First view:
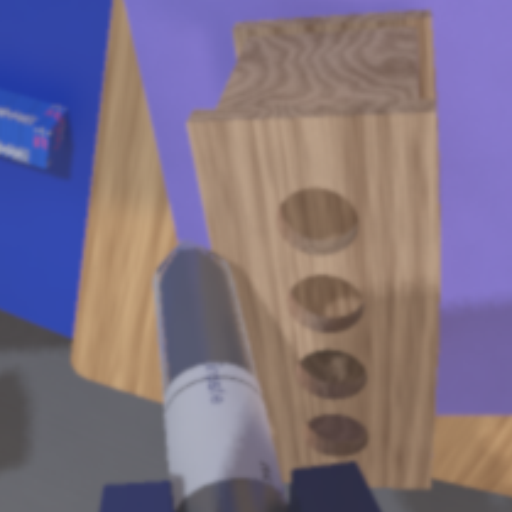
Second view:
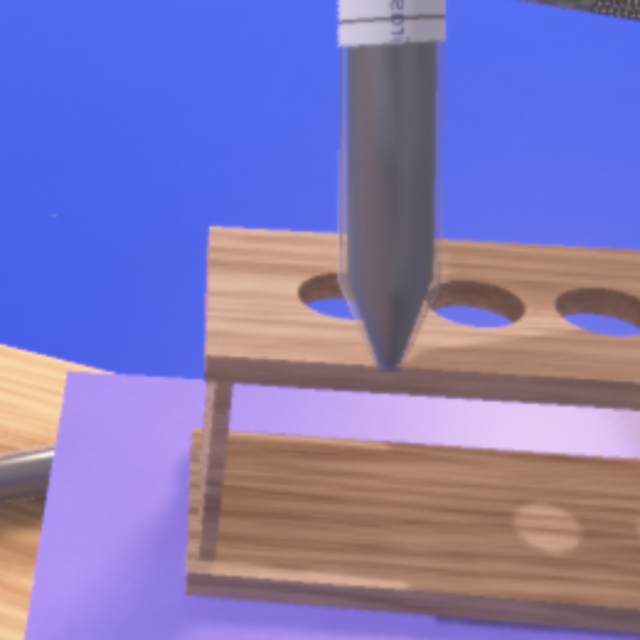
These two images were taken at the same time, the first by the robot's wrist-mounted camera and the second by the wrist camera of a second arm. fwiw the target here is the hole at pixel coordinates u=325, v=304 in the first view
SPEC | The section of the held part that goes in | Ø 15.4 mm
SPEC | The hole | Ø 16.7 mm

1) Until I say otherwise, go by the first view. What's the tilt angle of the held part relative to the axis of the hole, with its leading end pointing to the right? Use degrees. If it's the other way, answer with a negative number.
-17

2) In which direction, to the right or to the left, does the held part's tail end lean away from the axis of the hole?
Right

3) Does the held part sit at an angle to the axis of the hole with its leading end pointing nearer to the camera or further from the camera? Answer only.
Further

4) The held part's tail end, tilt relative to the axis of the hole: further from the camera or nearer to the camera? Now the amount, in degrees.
Nearer, 12°

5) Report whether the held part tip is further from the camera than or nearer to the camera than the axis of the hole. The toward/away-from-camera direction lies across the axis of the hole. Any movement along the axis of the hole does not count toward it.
Nearer

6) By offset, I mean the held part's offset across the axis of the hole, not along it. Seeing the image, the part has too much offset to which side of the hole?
The left

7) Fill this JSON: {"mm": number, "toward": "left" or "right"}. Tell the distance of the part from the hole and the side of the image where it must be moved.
{"mm": 31.7, "toward": "right"}
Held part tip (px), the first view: (186, 247)
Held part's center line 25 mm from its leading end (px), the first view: (198, 314)
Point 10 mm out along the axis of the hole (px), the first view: (319, 336)
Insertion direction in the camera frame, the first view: [0.33, -0.49, 0.81]
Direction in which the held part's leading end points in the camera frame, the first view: [0.01, -0.36, 0.93]
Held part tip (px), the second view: (389, 369)
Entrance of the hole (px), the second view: (475, 303)
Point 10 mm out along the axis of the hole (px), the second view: (485, 251)
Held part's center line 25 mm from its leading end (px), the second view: (390, 210)
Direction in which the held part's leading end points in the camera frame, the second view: [0.05, 0.98, 0.21]
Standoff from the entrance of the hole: 2.1 mm
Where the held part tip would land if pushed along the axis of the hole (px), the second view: (387, 380)
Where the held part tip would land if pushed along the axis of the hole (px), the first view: (189, 241)

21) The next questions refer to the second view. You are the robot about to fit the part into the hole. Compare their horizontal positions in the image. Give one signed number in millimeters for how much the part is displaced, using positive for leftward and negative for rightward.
+11.5 mm

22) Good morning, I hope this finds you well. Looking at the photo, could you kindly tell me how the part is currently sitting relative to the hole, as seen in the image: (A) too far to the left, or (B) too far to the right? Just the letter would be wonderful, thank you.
A
